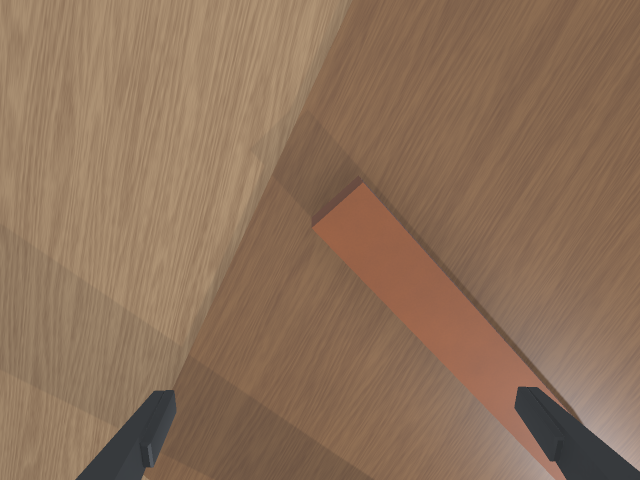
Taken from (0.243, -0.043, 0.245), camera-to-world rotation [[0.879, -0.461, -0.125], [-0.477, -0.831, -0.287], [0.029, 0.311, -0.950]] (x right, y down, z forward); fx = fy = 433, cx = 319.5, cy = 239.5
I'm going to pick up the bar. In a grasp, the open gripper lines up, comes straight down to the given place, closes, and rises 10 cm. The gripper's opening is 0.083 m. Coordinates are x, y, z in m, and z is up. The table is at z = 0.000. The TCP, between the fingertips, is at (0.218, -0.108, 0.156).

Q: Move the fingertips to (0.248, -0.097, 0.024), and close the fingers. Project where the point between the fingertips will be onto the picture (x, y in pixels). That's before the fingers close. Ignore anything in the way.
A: (365, 189)

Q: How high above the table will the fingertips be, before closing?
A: 0.024 m

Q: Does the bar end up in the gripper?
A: No

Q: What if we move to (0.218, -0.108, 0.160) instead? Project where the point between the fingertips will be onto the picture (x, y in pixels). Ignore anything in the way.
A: (349, 408)

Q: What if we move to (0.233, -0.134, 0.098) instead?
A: (398, 330)

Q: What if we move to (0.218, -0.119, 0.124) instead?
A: (354, 357)

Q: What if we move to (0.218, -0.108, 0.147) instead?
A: (344, 375)
